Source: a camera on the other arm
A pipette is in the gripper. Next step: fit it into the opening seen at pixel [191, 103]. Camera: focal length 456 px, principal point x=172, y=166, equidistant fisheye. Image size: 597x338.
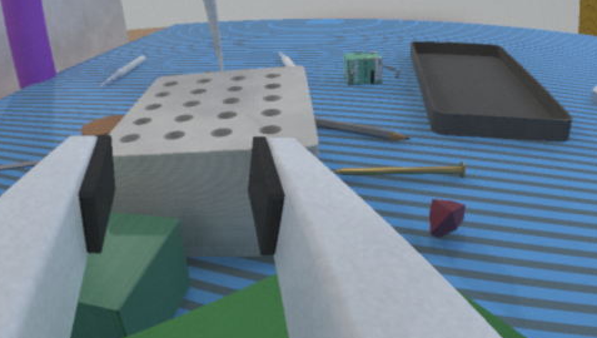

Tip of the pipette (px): x=222, y=73
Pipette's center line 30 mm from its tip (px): x=212, y=15
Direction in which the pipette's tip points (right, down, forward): [0.20, 0.89, 0.40]
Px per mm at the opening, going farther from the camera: 0.6
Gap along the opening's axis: 14.6 mm
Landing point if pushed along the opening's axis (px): x=225, y=99

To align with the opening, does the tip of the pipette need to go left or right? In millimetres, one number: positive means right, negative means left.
-18.2

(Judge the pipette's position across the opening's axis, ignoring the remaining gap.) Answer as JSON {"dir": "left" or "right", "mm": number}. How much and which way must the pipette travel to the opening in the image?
{"dir": "left", "mm": 18.2}
